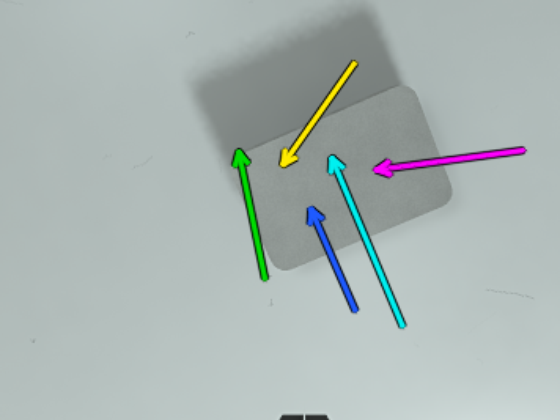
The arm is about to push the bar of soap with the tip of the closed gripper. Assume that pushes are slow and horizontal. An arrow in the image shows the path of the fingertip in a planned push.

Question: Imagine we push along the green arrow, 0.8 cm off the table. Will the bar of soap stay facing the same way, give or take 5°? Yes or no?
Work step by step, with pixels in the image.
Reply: The push goes from (264, 278) to (238, 151).
In the image, it goes mostly up.
The center of mass is at (340, 177).
The push's line passes left of the center of mass.
Pushing up, left of the center of mass, turns it clockwise.
Answer: No
